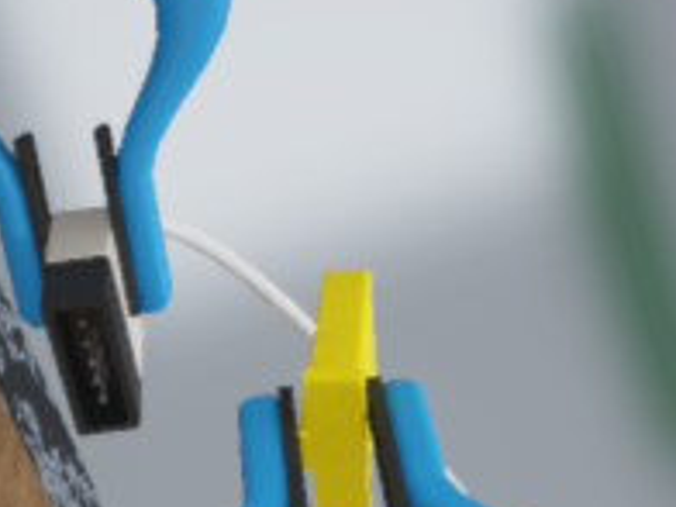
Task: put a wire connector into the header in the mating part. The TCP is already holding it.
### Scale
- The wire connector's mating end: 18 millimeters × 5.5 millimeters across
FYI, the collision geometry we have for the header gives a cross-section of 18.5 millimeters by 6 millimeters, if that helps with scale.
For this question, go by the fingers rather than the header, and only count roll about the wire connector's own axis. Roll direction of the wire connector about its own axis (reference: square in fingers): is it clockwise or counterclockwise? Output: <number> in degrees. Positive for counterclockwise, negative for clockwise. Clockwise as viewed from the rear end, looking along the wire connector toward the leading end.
0.0

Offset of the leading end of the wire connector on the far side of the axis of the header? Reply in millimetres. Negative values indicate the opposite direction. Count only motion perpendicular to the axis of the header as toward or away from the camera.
-9.9

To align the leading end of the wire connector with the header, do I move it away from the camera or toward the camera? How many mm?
9.9 mm away

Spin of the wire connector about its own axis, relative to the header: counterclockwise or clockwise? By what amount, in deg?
1.7° clockwise

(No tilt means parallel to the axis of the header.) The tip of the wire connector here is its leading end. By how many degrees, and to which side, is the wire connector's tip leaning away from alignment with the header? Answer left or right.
10.0 degrees, right

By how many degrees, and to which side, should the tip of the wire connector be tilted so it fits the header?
10.0° to the left

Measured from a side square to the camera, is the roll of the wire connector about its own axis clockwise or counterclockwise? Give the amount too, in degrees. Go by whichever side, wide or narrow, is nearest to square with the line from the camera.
8.4° counterclockwise

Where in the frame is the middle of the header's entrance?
(92, 369)

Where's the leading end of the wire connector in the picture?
(350, 332)

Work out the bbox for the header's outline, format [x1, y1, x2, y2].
[50, 305, 130, 428]

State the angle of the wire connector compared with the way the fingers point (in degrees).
10.3

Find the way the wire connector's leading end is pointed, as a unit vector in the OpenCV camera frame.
[0.04, -0.67, 0.74]

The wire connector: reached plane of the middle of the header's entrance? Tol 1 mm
No

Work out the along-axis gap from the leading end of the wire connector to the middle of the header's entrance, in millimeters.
8.7

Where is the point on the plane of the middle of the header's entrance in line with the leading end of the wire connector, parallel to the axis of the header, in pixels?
(343, 293)

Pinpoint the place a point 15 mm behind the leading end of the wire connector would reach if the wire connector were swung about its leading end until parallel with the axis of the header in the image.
(365, 407)

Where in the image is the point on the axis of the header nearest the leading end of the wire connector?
(89, 410)
